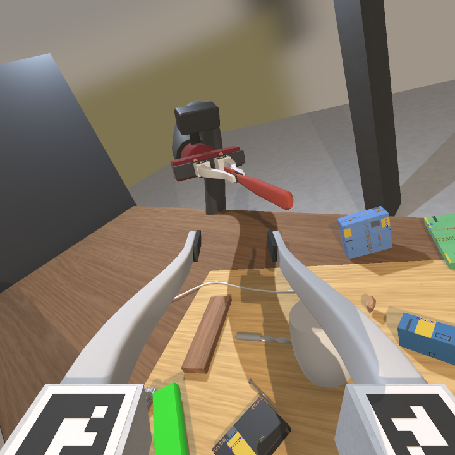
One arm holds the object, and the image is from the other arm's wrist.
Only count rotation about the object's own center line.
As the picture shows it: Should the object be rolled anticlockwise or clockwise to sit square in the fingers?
anticlockwise
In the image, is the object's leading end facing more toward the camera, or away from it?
toward
